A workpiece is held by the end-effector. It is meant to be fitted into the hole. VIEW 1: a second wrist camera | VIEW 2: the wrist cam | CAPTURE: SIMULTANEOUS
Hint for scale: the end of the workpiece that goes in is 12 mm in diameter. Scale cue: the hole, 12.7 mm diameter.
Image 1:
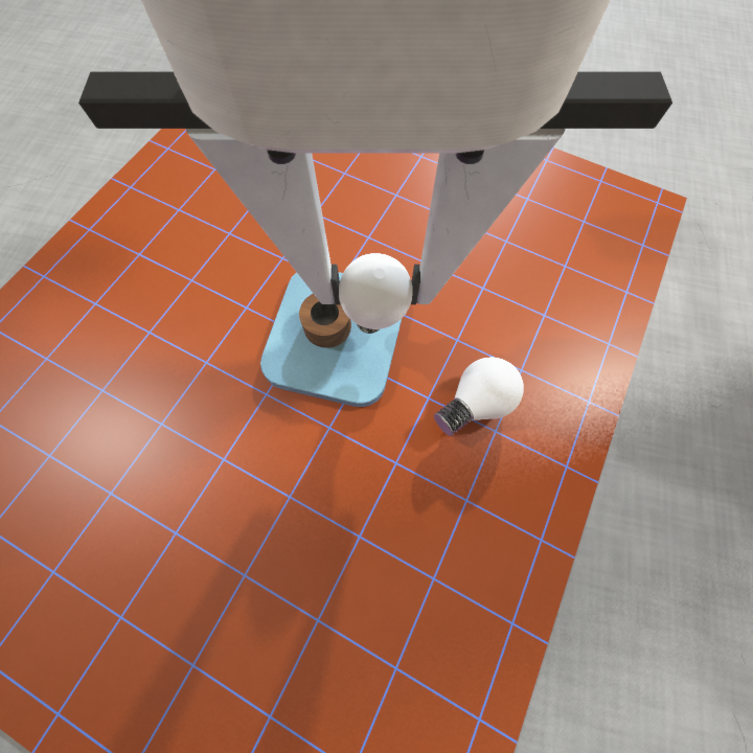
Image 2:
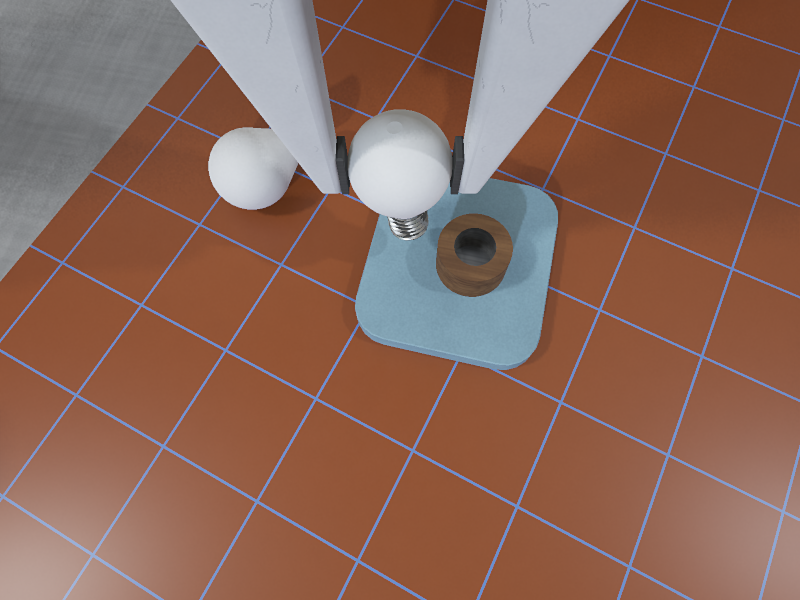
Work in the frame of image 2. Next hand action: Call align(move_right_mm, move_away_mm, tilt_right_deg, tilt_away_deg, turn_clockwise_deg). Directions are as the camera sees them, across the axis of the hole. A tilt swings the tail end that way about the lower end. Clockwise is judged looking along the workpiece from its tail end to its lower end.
align(20.5, -3.3, 5, -5, 0)
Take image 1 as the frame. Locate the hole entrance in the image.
(324, 312)
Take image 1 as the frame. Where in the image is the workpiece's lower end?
(369, 321)
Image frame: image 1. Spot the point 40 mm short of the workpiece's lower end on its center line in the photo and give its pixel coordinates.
(379, 274)
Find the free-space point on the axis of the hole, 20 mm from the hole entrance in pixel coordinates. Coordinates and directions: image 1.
(319, 287)
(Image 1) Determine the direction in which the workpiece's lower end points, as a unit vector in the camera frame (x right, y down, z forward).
[-0.10, 0.24, 0.96]
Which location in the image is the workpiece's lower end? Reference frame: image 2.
(408, 224)
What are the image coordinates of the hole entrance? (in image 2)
(475, 246)
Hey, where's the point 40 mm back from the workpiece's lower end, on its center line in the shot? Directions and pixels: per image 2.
(394, 130)
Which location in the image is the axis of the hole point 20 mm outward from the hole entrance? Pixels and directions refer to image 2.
(483, 213)
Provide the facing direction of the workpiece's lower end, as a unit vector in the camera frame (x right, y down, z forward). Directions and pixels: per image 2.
[0.10, 0.43, 0.90]
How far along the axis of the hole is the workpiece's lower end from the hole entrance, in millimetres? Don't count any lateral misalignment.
3.2 mm
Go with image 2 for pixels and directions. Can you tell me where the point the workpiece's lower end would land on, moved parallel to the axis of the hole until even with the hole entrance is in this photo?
(409, 229)
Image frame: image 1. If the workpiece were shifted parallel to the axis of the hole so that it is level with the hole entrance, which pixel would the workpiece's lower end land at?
(369, 324)
